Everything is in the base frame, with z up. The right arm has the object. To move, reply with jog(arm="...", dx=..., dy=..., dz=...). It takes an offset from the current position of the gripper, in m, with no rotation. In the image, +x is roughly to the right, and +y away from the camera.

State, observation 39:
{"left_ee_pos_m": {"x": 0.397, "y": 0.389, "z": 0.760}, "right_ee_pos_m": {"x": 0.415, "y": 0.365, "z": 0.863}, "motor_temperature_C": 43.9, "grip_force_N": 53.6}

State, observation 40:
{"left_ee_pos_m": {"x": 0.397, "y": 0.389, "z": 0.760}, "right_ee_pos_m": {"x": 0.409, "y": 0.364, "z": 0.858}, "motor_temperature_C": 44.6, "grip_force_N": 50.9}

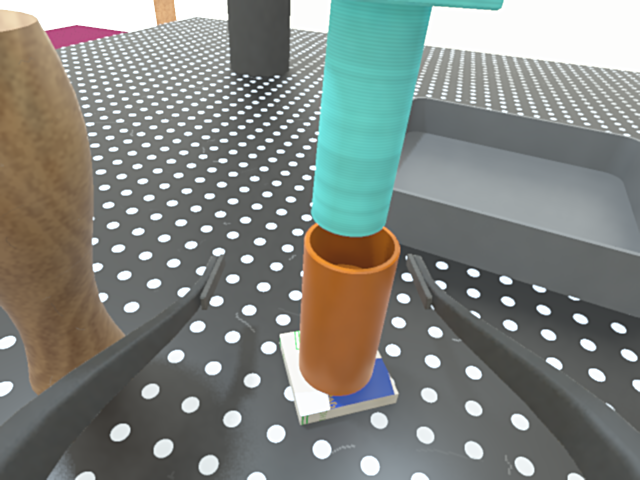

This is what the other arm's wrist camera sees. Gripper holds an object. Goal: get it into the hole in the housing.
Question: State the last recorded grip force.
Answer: 50.9 N

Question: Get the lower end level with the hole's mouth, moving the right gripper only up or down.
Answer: jog(arm="right", dx=0.000, dy=0.000, dz=-0.009)
